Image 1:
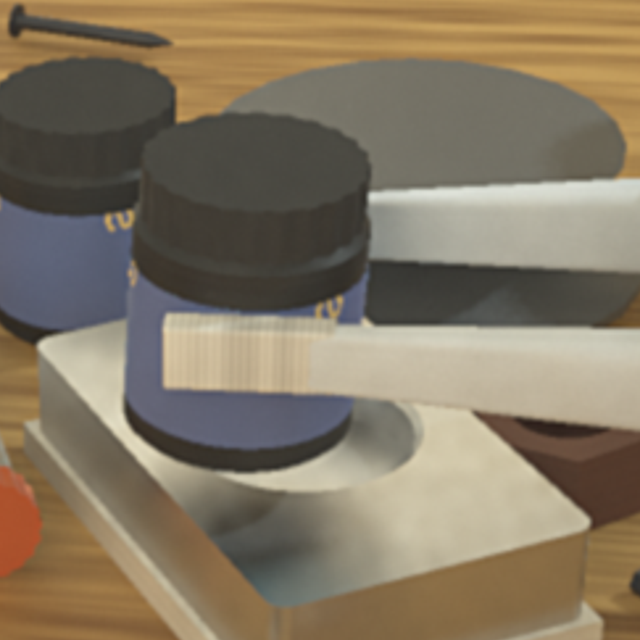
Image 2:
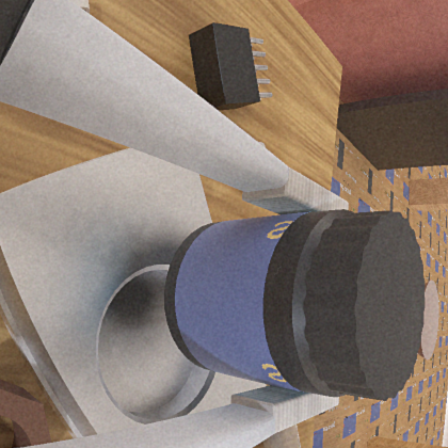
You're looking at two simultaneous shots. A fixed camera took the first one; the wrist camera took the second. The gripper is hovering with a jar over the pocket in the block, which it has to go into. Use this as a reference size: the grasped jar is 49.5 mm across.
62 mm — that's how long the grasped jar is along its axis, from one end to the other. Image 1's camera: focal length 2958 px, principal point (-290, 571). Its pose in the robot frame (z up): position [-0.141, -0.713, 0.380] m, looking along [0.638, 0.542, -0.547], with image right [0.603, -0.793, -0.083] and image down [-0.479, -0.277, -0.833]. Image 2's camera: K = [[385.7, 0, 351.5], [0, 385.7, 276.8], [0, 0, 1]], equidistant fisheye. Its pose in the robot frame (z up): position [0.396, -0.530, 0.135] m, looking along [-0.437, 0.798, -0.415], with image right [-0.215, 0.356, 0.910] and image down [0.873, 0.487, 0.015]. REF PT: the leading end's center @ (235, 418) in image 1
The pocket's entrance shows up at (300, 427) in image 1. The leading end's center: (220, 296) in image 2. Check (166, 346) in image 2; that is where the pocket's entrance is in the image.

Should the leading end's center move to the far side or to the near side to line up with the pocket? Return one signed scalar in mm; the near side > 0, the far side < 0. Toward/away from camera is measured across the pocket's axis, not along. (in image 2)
+11.4
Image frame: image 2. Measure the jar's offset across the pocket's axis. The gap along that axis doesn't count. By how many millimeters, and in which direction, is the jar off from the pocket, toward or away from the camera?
11.4 mm away from the camera
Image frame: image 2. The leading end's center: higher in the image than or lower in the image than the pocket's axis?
higher
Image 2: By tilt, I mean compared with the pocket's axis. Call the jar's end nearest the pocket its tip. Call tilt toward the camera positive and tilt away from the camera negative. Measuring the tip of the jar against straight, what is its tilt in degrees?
-3.0°
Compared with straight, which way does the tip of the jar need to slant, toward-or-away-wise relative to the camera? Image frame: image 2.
Toward the camera
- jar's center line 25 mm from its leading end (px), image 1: (243, 318)
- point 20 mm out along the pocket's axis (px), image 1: (303, 349)
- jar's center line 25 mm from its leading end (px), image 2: (278, 300)
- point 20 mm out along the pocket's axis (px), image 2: (206, 355)
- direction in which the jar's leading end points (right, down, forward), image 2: [-0.89, -0.01, 0.46]
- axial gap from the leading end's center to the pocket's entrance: 12.1 mm
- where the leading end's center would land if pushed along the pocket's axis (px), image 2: (196, 295)
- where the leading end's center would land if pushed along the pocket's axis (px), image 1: (235, 465)
